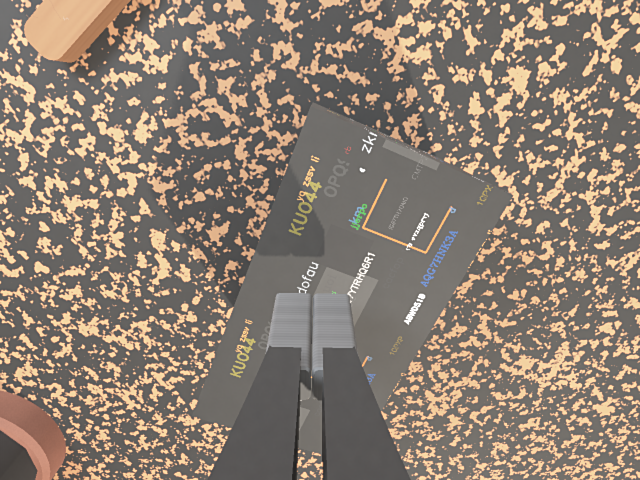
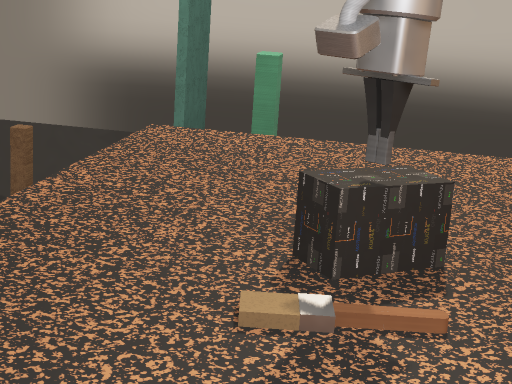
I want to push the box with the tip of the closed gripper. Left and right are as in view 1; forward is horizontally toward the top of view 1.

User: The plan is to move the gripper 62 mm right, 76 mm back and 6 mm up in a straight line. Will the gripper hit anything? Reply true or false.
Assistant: false
